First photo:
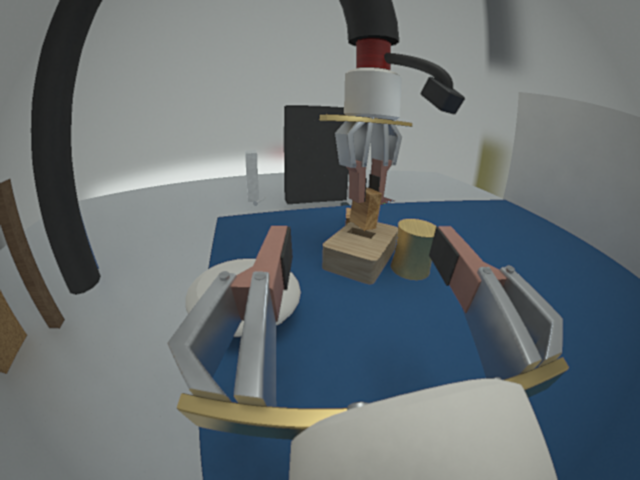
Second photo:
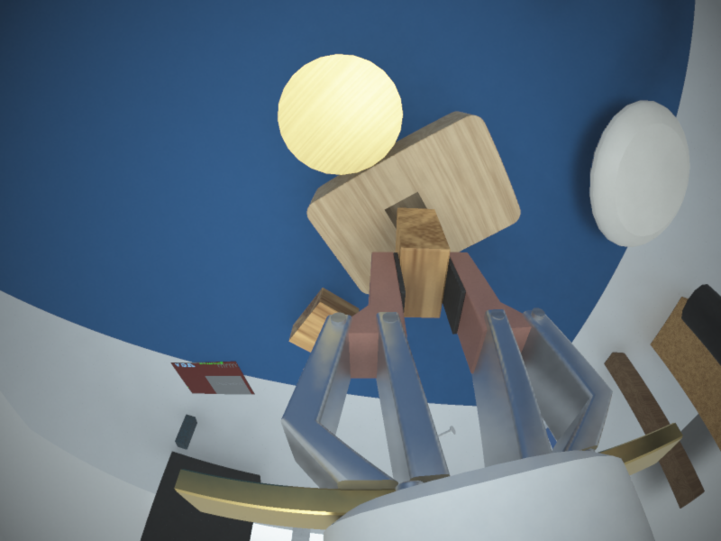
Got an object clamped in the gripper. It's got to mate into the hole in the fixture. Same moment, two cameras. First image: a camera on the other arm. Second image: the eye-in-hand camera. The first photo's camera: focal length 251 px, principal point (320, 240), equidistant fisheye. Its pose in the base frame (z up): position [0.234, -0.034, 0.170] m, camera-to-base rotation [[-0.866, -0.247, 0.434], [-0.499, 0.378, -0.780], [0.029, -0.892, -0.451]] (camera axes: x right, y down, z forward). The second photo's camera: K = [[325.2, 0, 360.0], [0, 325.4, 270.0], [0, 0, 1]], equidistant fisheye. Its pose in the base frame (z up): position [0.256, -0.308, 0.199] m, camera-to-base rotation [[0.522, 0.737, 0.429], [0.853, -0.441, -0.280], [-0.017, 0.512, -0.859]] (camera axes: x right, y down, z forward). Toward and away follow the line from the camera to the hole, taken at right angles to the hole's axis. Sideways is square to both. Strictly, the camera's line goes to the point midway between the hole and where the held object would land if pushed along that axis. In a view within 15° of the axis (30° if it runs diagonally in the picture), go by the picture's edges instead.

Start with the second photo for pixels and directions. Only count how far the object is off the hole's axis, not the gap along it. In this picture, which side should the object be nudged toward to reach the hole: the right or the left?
It should be nudged toward the right.
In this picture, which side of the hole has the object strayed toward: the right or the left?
It has strayed toward the left.
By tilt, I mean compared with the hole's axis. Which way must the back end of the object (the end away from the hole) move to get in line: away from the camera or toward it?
Away from the camera
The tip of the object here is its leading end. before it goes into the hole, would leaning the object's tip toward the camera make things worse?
no
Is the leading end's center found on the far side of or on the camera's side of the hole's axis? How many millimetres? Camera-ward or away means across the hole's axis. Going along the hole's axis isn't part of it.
1 mm to the far side
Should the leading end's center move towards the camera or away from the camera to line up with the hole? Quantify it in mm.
1 mm towards
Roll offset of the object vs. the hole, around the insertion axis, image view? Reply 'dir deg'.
cw 31
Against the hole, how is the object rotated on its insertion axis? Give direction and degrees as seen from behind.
Clockwise 31°
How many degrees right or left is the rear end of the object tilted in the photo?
3° left.
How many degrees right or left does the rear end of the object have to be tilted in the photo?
3° right.
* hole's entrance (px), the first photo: (361, 232)
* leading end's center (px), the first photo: (362, 224)
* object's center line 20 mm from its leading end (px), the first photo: (364, 210)
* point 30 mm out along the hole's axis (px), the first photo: (363, 211)
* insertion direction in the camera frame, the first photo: [-0.03, 0.89, 0.45]
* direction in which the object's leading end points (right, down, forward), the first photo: [-0.08, 0.90, 0.43]
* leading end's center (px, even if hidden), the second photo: (413, 237)
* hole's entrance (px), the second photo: (415, 226)
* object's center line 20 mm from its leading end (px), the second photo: (416, 254)
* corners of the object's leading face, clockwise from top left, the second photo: (398, 208), (432, 210), (427, 264), (395, 263)
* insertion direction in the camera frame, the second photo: [0.02, -0.51, 0.86]
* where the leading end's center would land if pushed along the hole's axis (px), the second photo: (411, 230)
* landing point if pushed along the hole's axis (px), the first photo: (361, 231)
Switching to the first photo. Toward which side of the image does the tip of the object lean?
Left
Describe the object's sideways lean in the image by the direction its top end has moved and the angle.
Right, 3°
